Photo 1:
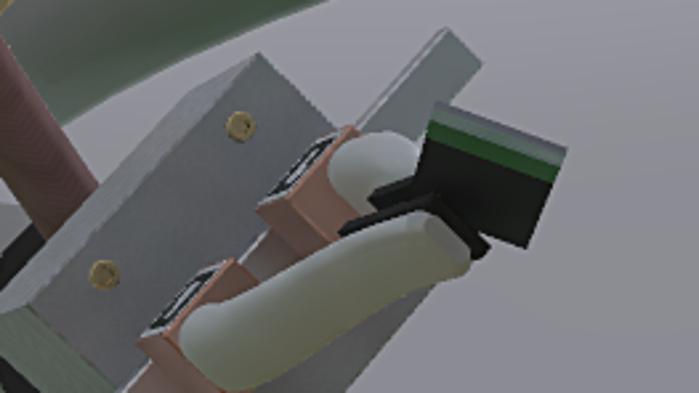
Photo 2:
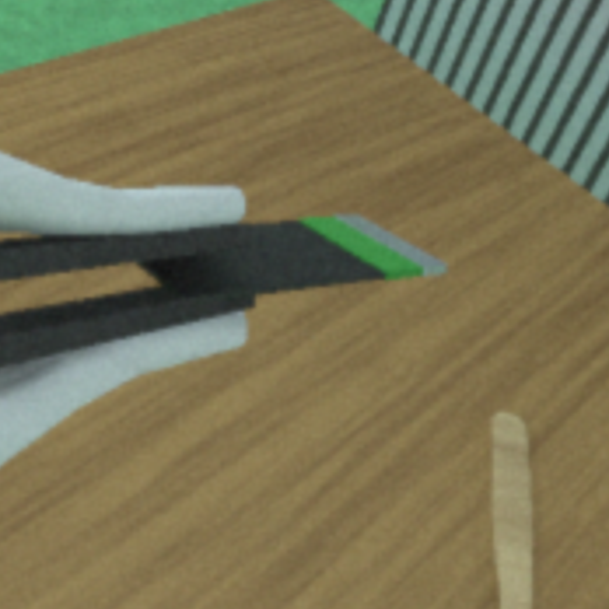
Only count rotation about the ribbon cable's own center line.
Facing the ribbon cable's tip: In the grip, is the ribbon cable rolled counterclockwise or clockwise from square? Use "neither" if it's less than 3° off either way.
counterclockwise

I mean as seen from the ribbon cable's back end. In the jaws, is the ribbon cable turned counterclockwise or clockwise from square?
clockwise

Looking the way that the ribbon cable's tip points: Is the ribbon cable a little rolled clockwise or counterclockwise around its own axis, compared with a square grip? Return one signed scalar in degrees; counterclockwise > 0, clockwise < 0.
-19

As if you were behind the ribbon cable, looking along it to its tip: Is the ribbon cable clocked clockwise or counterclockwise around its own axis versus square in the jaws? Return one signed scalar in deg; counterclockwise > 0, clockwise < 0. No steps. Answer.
-19
